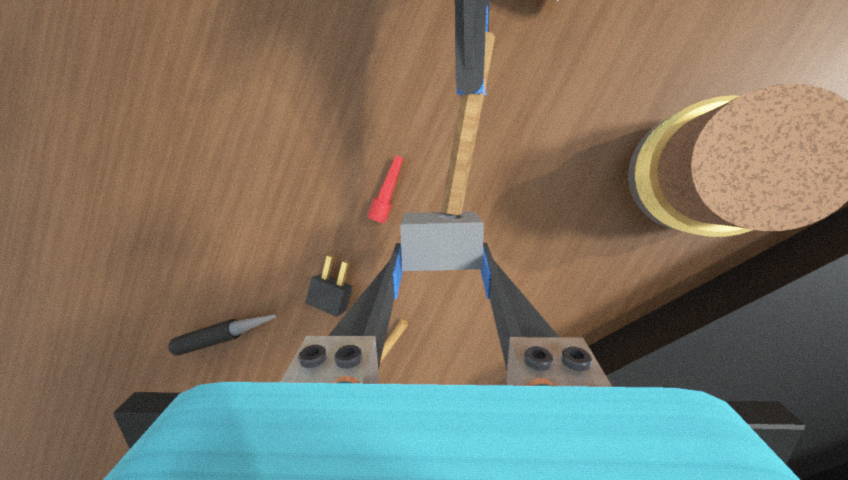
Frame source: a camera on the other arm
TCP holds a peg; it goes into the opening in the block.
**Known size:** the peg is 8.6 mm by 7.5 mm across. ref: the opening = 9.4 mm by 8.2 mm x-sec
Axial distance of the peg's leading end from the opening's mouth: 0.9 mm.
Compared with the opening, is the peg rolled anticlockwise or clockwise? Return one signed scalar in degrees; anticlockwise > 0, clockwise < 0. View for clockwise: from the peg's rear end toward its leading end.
2
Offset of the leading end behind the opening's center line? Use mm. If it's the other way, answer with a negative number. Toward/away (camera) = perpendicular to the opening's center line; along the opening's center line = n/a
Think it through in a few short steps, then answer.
Leading end at (451, 212), opening at (451, 216)
Gap along the axis ≈ 0.9 mm
Pushed straight in, it lands at (451, 214)
Its miss has a component of 2.0 px away from the viewer
Scale that way ≈ 0.5 px/mm
Offset = 2.0 / 0.5 = 4.0 mm
Answer: 4.0
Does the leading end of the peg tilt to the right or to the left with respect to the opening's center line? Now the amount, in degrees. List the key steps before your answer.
Leading end at (451, 212)
30 mm back along its center line: (464, 137)
If it were straight, that would be at (450, 136)
The difference has a component of 13.9 px to the right
At about 2.57 px/mm, that's 13.9 / 2.57 = 5.4 mm
Its rear end leans asin(5.4 / 30) = 10° that way, so its leading end points to the left
Answer: left, 10°
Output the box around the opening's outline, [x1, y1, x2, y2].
[440, 214, 462, 218]
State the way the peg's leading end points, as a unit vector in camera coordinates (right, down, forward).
[-0.16, 0.95, 0.26]
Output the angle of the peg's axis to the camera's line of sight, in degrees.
79°
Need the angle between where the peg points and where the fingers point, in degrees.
10°
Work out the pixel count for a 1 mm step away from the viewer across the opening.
0.5
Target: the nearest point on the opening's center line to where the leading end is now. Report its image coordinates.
(451, 214)
